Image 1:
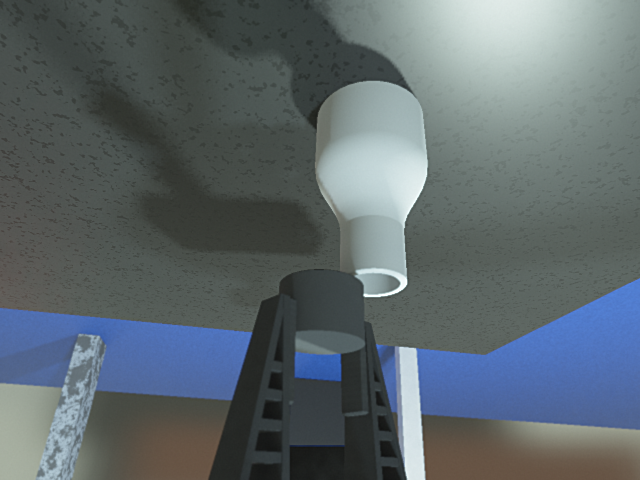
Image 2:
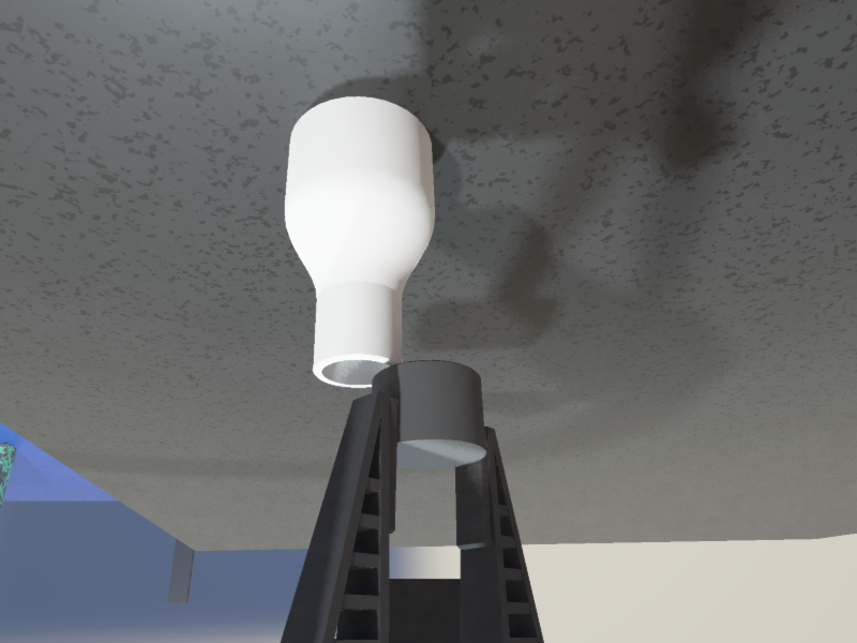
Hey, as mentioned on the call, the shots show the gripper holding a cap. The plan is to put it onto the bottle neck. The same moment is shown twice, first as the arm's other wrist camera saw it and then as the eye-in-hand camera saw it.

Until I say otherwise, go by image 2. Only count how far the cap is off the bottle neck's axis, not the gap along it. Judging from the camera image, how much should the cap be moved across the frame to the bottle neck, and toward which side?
12.8 mm toward the left

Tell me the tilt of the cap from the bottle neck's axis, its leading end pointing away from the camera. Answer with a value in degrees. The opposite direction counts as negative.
1
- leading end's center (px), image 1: (321,285)
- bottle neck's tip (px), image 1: (373,284)
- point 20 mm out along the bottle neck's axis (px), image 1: (374,365)
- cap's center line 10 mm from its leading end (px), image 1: (320,325)
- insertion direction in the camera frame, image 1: [0.04, -0.87, 0.49]
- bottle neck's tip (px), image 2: (358,373)
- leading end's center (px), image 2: (426,381)
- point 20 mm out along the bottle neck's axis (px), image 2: (356,481)
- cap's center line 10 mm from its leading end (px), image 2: (427,432)
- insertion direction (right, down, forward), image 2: [-0.04, -0.90, 0.43]
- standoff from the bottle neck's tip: 1.5 mm
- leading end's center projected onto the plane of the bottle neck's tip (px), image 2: (426,373)
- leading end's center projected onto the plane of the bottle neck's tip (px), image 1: (321,280)

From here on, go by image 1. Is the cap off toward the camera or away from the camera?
toward the camera

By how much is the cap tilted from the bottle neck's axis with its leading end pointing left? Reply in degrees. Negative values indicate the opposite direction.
0

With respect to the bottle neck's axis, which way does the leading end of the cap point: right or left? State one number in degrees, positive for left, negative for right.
0

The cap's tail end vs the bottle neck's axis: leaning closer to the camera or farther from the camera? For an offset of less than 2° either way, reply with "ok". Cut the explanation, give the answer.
ok
